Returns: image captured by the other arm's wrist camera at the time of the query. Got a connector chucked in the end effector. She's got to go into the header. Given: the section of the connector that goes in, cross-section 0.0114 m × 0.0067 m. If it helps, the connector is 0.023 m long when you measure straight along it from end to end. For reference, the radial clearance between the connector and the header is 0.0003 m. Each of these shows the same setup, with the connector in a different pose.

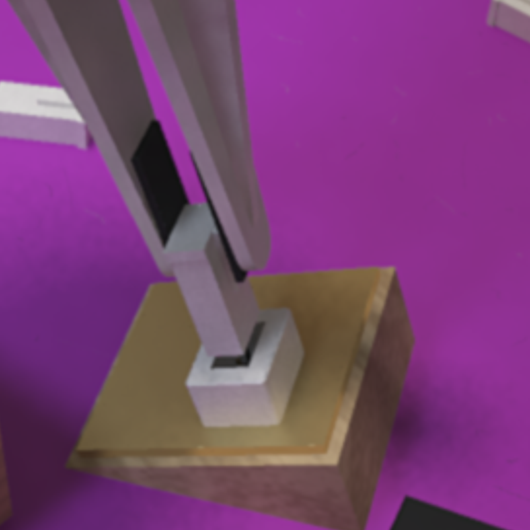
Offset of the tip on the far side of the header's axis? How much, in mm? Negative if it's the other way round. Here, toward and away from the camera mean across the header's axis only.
0
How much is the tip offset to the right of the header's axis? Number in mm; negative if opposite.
0
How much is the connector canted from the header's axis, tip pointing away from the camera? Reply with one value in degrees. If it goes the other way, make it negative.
0

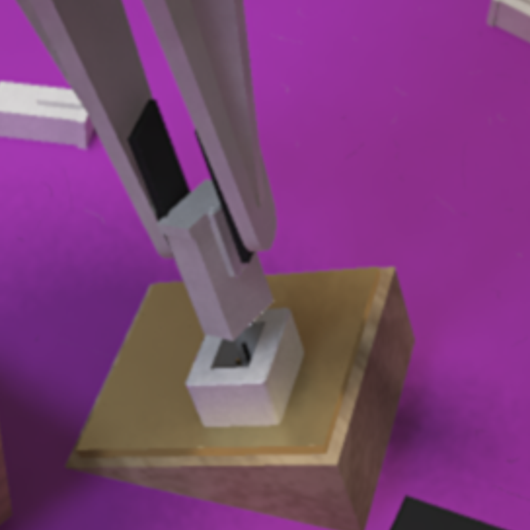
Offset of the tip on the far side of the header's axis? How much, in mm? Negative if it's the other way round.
-1
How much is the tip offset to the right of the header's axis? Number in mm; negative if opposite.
2
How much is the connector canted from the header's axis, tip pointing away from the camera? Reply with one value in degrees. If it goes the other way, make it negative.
-3

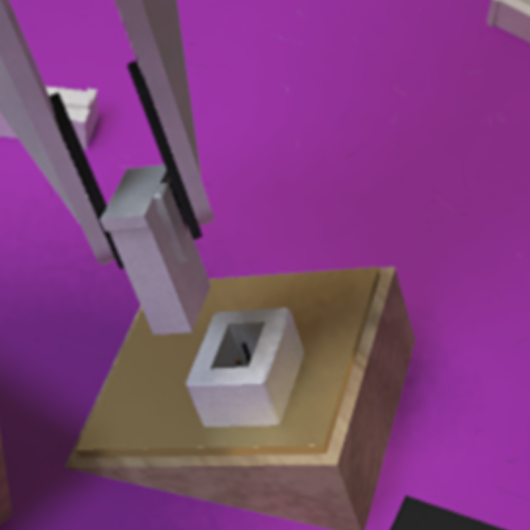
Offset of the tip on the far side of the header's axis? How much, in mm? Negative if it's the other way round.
-9
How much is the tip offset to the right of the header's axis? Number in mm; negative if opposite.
-7
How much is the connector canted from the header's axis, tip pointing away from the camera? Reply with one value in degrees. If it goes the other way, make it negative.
0

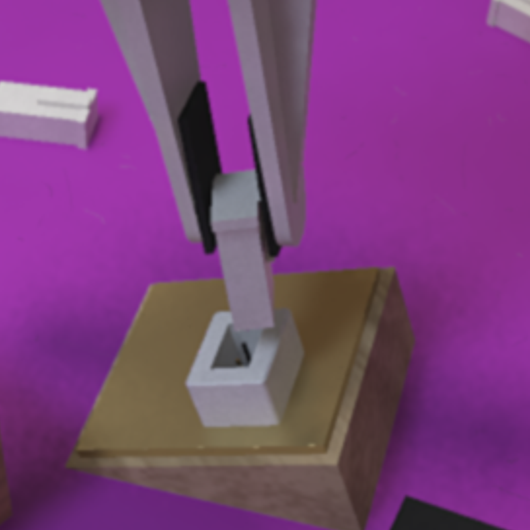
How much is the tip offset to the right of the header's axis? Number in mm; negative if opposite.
5
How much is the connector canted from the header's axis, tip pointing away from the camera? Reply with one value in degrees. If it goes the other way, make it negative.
3

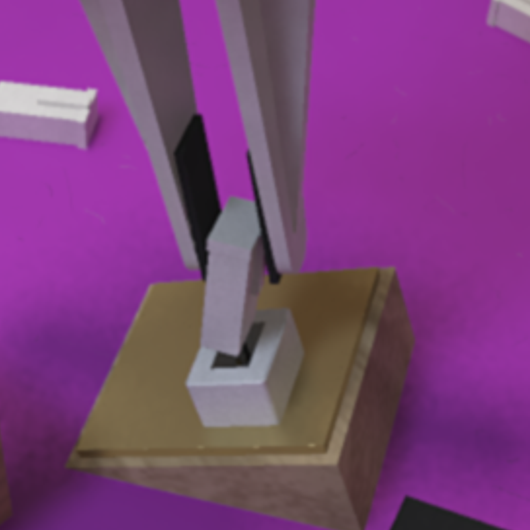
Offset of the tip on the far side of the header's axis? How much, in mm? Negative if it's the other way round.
1
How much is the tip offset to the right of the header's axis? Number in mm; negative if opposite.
-1
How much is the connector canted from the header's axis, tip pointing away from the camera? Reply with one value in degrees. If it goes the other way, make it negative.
7

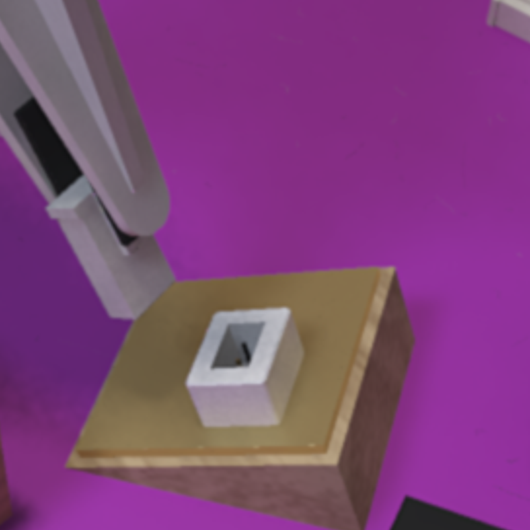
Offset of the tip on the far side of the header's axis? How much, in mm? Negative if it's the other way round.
9
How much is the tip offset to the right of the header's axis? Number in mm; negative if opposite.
-12
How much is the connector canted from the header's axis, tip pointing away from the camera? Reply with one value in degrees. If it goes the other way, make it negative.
-8

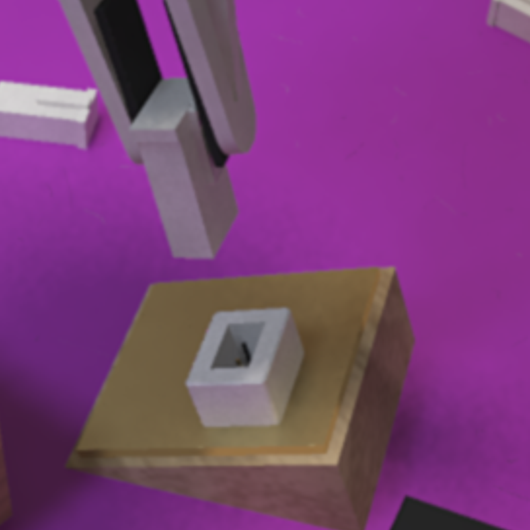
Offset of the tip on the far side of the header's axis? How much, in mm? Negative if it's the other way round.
-11
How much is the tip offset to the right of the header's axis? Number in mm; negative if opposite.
1
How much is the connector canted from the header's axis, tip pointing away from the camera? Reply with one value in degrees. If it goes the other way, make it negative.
2

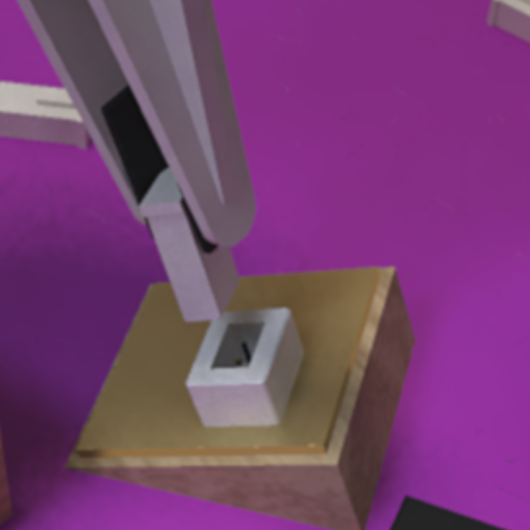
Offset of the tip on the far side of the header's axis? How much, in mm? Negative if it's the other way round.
3
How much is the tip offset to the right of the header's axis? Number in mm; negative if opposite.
-1
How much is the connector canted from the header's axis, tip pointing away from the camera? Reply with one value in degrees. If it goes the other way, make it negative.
-6
